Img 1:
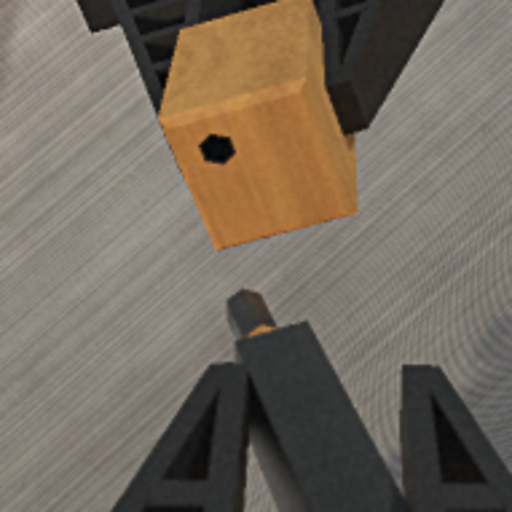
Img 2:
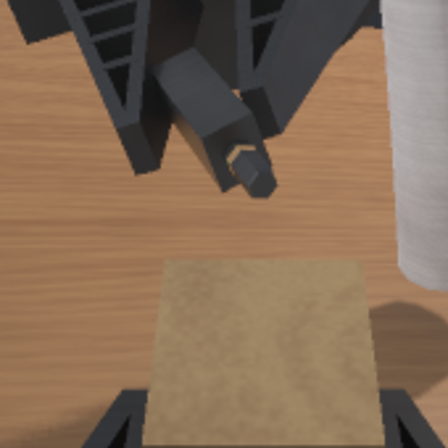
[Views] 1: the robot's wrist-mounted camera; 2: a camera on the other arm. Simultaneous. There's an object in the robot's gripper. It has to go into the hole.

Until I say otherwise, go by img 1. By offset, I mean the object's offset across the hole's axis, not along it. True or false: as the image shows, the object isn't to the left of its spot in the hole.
True
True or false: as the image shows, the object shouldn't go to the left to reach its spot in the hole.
False
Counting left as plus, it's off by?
-5 mm
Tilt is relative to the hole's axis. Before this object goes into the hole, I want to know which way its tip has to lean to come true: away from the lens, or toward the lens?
Toward the lens
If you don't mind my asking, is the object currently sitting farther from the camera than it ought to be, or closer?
farther
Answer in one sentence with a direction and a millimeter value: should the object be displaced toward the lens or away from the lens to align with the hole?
It should be displaced 2 mm toward the lens.
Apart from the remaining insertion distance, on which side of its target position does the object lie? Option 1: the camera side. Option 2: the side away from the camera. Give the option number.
2
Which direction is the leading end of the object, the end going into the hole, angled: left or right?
left
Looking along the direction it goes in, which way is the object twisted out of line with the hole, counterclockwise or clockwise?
It's twisted 18.3° clockwise out of line.
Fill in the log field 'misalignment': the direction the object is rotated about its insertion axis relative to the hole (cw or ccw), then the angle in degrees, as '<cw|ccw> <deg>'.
cw 18.3
